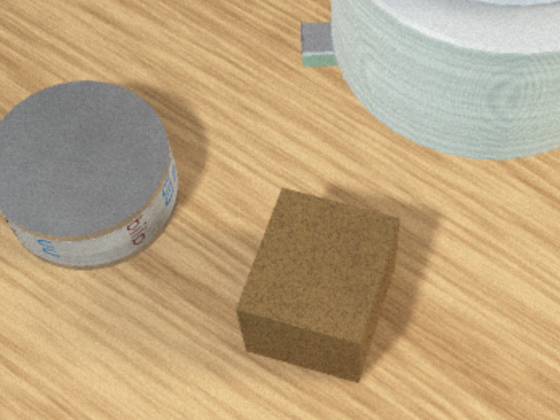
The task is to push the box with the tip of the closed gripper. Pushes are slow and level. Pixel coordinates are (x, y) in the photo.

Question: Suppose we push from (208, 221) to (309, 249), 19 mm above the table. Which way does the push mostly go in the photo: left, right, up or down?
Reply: right

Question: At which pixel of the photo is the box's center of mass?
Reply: (320, 286)

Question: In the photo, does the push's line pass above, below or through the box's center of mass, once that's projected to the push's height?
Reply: Above it

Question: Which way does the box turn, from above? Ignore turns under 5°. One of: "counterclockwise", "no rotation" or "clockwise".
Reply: clockwise
